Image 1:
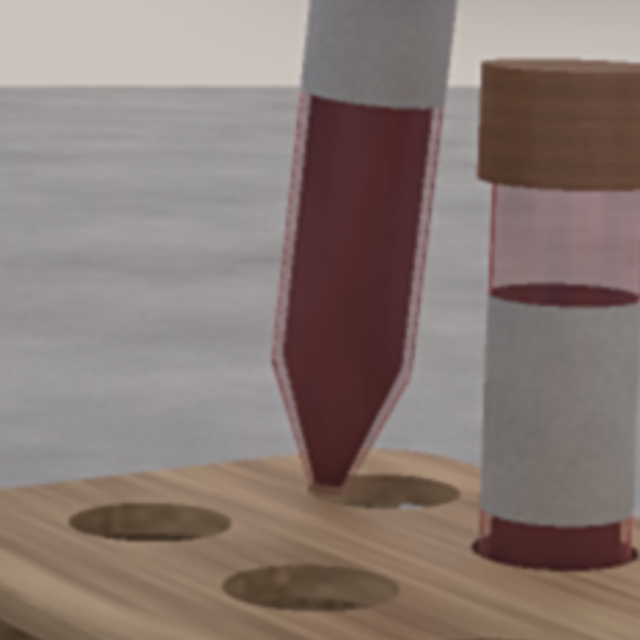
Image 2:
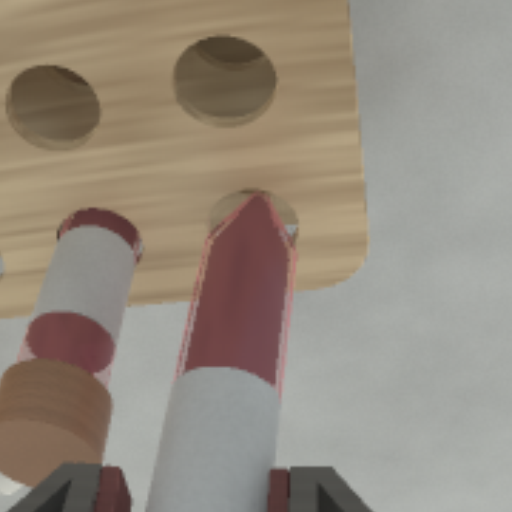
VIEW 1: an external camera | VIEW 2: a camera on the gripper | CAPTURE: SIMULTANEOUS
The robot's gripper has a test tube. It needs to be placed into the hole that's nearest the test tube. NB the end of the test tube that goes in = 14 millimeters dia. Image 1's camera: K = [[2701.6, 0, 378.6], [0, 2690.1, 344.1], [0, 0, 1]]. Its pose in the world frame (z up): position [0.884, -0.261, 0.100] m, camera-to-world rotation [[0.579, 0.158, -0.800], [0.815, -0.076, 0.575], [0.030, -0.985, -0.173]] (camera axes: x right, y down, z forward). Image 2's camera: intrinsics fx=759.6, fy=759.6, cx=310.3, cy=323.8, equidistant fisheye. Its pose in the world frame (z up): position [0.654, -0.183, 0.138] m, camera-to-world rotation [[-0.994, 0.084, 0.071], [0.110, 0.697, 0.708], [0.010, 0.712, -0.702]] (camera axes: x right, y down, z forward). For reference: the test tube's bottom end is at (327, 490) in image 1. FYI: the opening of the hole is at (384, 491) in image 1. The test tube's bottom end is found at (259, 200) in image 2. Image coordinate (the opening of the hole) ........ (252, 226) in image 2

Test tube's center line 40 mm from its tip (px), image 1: (373, 91)
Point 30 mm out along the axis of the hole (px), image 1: (393, 193)
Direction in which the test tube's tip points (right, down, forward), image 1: [-0.11, 0.97, 0.21]
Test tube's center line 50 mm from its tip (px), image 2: (213, 473)
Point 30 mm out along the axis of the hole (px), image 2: (243, 362)
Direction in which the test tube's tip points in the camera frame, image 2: [0.06, -0.75, 0.66]
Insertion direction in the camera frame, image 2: [-0.01, -0.71, 0.70]
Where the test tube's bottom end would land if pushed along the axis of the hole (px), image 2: (259, 199)
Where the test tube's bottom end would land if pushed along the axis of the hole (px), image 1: (327, 493)

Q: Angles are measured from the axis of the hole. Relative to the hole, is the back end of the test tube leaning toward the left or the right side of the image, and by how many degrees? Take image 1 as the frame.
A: Toward the right side, 5 degrees

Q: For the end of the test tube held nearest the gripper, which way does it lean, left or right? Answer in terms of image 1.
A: right

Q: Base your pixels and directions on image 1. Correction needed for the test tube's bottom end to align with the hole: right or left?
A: Right

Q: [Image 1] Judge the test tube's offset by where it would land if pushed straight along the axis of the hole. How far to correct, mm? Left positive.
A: -5.6 mm

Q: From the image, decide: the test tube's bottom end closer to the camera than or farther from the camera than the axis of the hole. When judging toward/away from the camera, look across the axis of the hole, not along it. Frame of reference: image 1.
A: Closer

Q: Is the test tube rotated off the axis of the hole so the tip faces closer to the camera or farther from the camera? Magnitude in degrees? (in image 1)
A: Farther, 2 deg

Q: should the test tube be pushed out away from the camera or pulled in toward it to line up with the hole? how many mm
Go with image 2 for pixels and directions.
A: pushed out away from the camera, 5.8 mm

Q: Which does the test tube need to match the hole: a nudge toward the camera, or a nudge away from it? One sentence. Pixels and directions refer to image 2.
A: It needs a nudge away from the camera.
